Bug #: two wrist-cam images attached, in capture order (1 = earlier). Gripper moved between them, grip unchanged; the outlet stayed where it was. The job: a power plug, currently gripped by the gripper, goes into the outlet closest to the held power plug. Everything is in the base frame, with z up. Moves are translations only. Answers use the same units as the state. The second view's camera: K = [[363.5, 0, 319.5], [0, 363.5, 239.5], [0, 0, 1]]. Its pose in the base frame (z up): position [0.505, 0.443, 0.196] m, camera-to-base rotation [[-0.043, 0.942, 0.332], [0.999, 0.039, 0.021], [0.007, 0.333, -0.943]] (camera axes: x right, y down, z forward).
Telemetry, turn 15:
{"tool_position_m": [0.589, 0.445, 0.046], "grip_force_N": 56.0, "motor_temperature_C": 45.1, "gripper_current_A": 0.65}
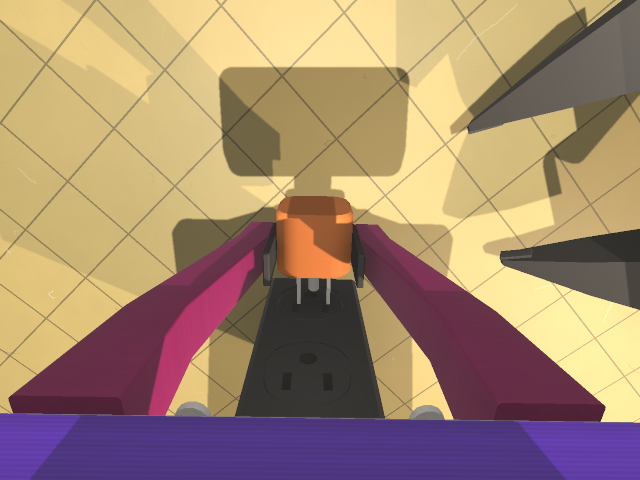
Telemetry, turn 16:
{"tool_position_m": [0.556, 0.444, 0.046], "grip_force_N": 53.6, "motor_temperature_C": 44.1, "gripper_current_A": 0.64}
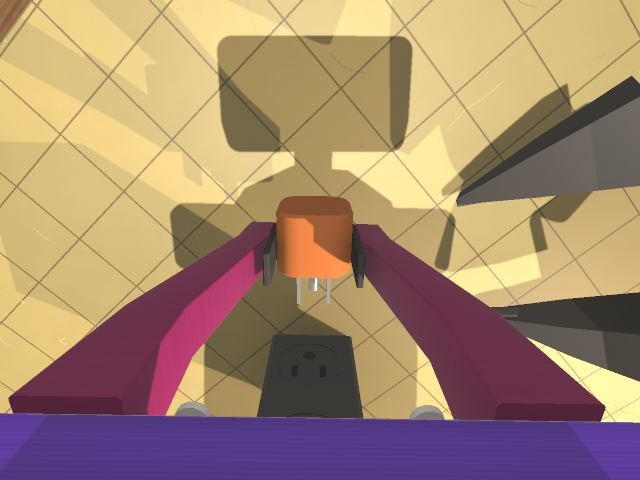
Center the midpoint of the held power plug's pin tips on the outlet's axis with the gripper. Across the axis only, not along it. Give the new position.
[0.556, 0.443, 0.051]
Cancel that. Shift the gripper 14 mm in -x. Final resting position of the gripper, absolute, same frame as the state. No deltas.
[0.542, 0.444, 0.046]
